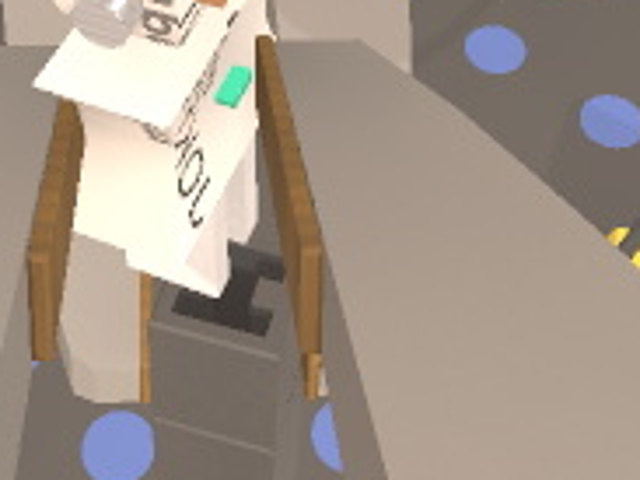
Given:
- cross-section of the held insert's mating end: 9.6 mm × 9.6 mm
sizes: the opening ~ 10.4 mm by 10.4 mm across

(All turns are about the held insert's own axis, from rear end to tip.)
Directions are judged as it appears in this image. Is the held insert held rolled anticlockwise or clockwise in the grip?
clockwise

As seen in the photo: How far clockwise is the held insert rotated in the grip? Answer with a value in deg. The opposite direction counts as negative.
26

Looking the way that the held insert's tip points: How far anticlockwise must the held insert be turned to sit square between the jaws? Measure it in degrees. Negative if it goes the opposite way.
26

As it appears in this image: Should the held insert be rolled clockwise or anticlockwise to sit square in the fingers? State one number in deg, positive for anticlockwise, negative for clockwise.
26
